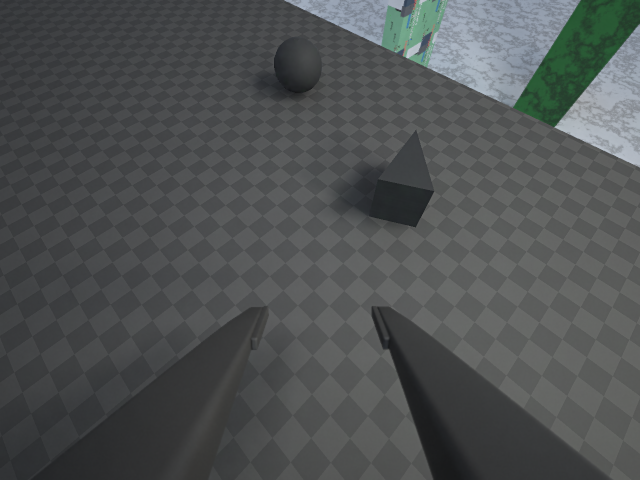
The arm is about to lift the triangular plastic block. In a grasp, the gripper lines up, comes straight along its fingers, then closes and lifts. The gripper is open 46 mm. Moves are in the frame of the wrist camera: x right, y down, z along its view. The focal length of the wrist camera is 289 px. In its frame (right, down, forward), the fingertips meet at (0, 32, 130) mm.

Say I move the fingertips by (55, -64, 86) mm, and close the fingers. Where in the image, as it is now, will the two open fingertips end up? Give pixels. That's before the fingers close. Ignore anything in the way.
(362, 196) and (424, 196)

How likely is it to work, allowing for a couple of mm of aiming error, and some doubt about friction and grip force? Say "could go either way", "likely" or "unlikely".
likely
